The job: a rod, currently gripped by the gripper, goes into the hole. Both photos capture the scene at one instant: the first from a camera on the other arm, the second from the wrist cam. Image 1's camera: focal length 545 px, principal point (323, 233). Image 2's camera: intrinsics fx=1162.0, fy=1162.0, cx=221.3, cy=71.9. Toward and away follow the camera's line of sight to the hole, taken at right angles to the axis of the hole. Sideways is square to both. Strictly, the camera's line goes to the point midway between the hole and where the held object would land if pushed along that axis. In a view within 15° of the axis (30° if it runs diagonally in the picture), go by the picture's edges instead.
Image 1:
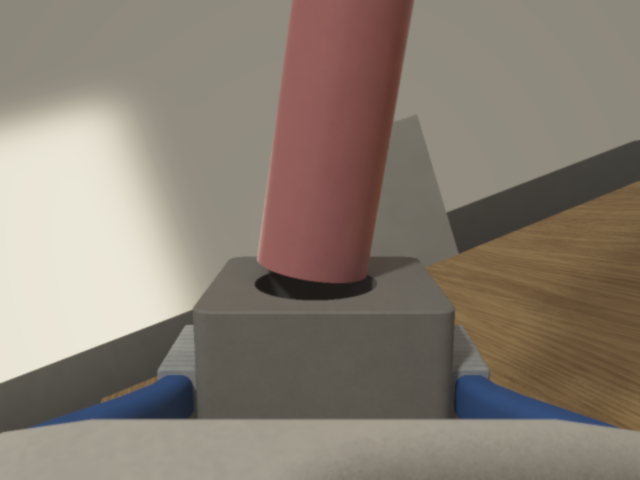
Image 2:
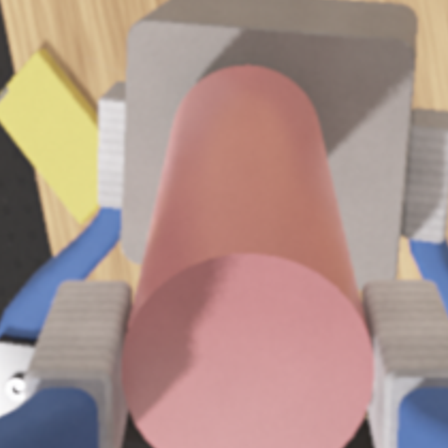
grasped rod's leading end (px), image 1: (312, 265)
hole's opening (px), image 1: (315, 282)
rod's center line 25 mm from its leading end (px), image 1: (330, 143)
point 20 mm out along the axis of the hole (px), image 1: (315, 179)
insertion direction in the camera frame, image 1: [0.00, 0.98, 0.18]
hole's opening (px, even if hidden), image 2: (251, 170)
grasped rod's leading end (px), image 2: (246, 137)
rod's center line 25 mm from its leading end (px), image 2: (246, 190)
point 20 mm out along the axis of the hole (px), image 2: (230, 212)
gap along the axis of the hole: 2 mm
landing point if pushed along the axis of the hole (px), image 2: (247, 134)
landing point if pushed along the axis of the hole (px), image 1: (312, 274)

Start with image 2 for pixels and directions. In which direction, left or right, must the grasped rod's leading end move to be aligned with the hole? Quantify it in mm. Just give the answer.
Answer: 3 mm right

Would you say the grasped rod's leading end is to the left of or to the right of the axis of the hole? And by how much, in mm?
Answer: 3 mm left

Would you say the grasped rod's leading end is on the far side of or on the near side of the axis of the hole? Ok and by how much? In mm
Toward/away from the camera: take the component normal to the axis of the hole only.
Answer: 5 mm to the near side

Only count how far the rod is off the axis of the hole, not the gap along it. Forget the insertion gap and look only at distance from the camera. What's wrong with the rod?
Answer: Too close to the camera.

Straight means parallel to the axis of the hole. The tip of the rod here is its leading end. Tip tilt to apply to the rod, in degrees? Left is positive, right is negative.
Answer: -8°

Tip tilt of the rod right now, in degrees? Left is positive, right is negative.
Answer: +8°
